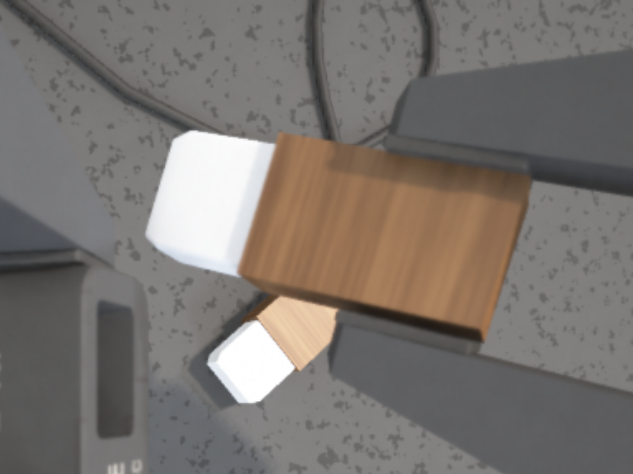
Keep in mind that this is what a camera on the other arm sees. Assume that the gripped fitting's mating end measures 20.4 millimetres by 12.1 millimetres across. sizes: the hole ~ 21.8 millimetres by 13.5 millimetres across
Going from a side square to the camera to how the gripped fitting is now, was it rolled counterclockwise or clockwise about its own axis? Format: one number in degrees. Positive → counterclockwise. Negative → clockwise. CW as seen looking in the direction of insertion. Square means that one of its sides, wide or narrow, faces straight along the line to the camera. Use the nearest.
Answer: -13

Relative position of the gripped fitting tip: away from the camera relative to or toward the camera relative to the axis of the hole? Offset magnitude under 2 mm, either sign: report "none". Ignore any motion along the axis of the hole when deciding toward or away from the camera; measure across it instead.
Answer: Away

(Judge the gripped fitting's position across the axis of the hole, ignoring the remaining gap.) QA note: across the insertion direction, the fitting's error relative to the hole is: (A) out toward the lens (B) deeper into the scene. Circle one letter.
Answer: B

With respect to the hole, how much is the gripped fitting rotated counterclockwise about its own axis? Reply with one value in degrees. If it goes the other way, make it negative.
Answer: -4

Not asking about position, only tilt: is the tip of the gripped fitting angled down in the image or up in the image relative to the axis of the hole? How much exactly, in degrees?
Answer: Up, 16°

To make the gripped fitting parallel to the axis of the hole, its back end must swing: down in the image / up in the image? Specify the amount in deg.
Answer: Up, 16°

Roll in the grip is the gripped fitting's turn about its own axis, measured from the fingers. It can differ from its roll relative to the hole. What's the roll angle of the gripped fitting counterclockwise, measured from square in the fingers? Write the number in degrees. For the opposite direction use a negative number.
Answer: -9

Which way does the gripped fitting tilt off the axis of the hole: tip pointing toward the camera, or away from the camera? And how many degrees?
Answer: Away, 6°

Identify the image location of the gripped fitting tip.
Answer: (171, 196)

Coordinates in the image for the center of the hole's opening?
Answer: (116, 370)

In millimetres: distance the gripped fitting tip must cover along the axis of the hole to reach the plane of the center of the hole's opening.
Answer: 4.1 mm

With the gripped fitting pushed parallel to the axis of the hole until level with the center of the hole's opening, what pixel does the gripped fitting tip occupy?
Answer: (150, 198)
